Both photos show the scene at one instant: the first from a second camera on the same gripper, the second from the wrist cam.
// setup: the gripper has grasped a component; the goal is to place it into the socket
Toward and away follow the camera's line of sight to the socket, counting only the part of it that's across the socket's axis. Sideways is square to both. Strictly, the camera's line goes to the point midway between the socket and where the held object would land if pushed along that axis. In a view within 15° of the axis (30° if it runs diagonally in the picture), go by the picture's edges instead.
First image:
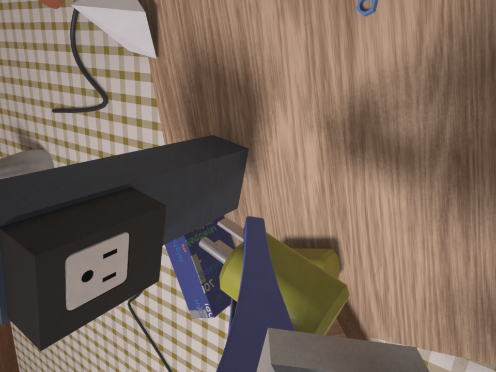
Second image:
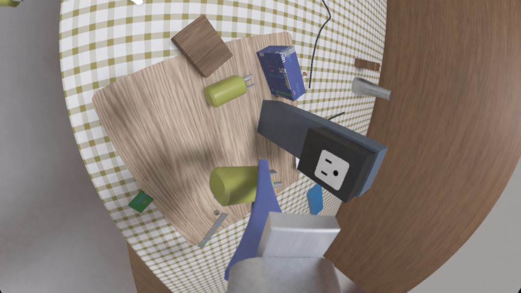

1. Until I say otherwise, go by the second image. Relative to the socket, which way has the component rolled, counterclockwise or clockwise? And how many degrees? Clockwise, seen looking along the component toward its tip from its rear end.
clockwise, 1 deg
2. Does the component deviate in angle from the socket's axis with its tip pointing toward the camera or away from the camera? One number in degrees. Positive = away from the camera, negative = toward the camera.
+5
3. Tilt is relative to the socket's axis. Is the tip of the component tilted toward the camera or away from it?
away
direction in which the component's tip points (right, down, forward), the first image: [-0.79, -0.48, 0.39]
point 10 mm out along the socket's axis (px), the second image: (324, 172)
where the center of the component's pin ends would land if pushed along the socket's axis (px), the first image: (157, 206)
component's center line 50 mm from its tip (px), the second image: (228, 185)
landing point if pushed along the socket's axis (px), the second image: (300, 173)
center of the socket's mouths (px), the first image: (99, 270)
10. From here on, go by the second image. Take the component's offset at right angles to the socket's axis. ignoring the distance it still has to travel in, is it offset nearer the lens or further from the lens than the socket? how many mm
further from the lens, 36.9 mm
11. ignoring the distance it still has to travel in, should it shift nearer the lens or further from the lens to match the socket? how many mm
nearer the lens, 36.9 mm
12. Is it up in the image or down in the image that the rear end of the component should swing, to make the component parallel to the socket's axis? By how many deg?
down, 6 deg
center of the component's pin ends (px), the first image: (210, 235)
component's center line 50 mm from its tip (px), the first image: (308, 305)
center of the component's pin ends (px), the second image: (276, 180)
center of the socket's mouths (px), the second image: (330, 170)
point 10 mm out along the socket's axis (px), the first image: (114, 281)
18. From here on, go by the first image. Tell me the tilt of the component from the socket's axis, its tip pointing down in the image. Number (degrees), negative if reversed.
-5
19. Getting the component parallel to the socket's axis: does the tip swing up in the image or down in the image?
down
